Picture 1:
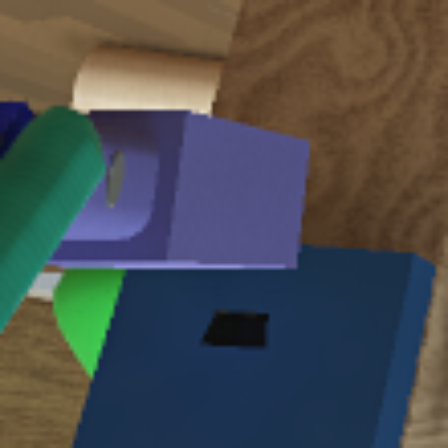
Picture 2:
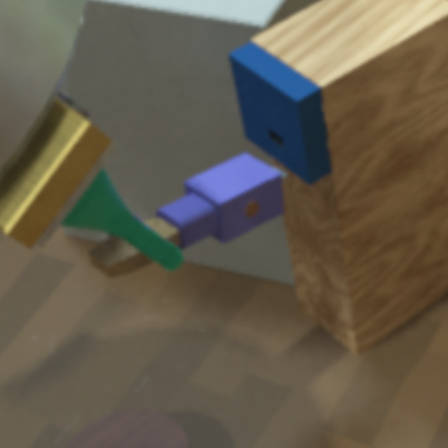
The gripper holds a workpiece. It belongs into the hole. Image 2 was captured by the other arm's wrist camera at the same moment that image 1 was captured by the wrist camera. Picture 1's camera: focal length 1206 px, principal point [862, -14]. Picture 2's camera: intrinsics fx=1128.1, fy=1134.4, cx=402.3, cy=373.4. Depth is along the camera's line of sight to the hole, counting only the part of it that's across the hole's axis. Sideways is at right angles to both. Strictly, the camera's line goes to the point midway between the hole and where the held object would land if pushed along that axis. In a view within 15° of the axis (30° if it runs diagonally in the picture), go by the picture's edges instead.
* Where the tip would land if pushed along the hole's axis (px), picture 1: [265, 210]
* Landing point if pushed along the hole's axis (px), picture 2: [282, 173]
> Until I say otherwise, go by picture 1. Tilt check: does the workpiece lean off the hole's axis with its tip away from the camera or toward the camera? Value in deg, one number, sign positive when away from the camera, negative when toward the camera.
-0.8
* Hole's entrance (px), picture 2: [275, 138]
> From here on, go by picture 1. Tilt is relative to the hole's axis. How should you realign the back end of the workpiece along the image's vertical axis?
Tilt it up
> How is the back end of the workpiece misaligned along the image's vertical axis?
Tilted down
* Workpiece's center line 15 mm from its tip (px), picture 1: [159, 194]
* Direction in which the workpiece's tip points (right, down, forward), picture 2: [0.69, -0.47, 0.55]
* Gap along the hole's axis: 0 mm
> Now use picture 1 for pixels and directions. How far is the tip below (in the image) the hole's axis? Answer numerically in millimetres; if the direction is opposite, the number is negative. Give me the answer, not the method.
-10
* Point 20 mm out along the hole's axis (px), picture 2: [204, 180]
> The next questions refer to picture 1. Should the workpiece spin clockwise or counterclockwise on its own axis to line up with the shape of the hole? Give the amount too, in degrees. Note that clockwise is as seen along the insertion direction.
Clockwise, 3.9°
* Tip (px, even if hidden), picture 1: [263, 208]
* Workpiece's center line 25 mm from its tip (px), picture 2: [196, 216]
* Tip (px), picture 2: [281, 174]
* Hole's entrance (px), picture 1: [237, 329]
